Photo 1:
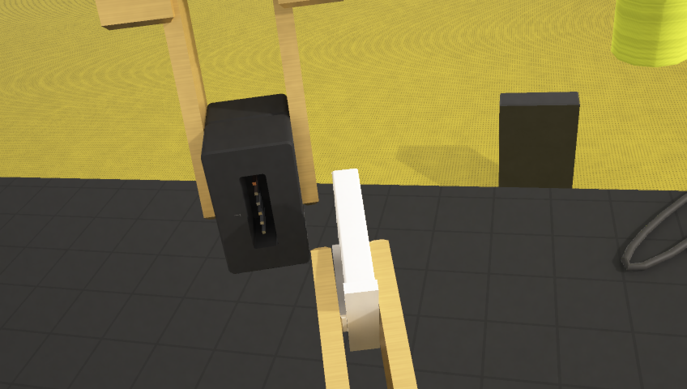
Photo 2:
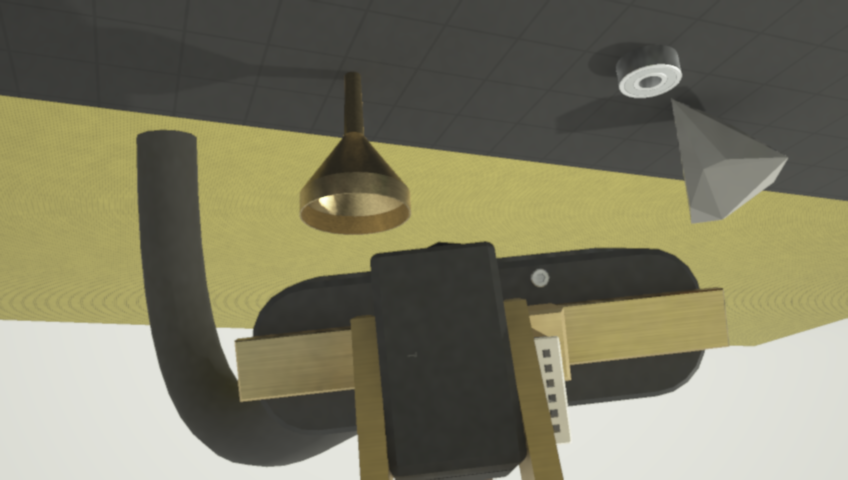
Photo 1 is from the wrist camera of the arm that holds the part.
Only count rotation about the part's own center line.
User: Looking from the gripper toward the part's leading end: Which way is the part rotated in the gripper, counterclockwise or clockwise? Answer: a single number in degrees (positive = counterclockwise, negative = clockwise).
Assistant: 0

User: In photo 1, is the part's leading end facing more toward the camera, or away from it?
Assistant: Away

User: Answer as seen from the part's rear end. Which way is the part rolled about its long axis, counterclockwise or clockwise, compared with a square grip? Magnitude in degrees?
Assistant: 0°

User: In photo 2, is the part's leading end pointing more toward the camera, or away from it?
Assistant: Toward
